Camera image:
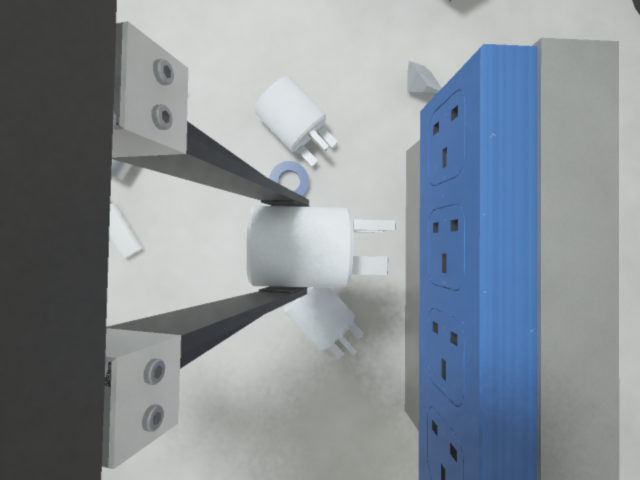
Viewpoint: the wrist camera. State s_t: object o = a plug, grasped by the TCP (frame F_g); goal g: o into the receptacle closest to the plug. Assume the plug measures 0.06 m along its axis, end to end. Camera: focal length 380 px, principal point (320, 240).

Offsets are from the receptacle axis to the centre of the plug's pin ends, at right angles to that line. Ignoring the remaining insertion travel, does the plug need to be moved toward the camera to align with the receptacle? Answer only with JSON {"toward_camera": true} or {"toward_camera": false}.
{"toward_camera": false}

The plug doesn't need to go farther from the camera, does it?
Yes, it does.

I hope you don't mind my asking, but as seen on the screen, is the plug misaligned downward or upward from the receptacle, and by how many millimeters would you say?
Downward, 0.9 mm
